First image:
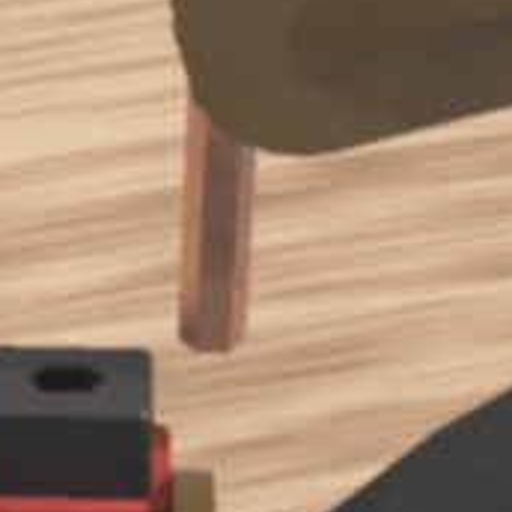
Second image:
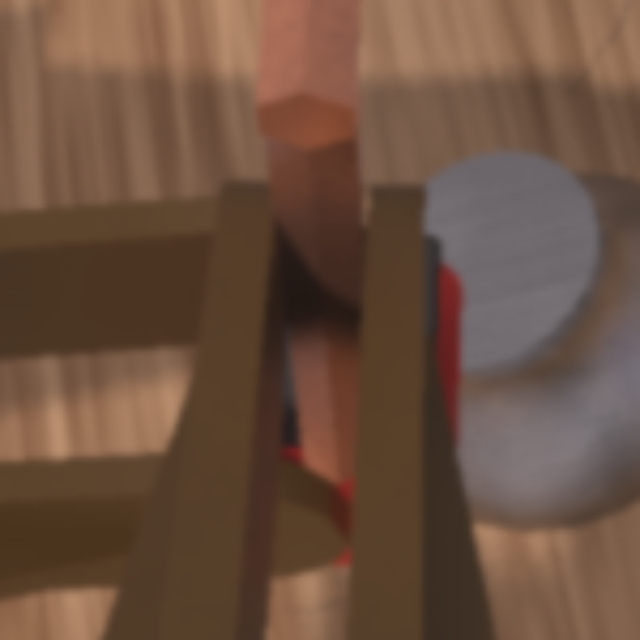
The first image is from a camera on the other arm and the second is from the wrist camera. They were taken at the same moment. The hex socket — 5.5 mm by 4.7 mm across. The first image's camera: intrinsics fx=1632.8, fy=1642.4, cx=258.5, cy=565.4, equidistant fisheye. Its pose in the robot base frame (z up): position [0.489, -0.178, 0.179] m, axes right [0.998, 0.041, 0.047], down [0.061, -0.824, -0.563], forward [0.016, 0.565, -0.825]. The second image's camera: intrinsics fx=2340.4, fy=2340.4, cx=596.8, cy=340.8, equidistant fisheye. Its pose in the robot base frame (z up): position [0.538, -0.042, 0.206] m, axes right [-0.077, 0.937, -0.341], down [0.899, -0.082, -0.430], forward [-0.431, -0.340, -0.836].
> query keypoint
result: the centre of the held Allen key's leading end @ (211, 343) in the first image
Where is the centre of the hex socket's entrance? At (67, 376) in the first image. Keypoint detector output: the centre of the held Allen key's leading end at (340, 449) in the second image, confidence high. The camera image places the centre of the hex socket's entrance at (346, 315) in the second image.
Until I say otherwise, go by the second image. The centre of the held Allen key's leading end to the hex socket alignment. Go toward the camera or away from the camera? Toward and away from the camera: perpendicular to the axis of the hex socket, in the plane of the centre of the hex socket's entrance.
away
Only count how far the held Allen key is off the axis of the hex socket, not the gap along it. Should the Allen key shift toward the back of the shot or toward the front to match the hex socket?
Toward the back
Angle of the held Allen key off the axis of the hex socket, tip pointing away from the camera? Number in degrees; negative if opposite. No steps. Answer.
0
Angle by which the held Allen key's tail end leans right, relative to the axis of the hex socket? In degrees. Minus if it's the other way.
-1
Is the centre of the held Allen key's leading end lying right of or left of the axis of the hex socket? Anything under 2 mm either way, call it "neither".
neither
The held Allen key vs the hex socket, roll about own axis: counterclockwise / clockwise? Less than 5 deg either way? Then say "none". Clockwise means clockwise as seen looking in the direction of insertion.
none
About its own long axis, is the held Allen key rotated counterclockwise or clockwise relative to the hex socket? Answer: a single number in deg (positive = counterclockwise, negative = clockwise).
0
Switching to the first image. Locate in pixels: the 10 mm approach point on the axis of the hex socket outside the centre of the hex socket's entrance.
(68, 239)
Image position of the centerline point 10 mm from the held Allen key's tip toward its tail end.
(217, 206)
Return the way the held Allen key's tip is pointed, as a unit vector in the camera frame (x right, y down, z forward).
[-0.06, 0.85, 0.53]
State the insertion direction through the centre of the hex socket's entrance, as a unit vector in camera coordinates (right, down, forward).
[-0.06, 0.86, 0.51]
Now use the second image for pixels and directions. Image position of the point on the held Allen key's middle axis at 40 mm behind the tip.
(309, 85)
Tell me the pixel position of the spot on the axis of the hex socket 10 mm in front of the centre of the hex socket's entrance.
(344, 239)
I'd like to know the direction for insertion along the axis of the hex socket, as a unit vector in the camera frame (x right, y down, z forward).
[-0.08, 0.42, 0.90]
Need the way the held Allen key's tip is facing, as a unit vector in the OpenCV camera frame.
[-0.06, 0.43, 0.90]
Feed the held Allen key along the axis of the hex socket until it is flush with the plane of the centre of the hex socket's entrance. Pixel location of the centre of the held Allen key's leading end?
(341, 467)
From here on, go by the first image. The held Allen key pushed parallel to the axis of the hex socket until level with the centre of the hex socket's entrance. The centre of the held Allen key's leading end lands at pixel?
(209, 378)
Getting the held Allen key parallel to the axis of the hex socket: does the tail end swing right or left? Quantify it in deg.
0 deg
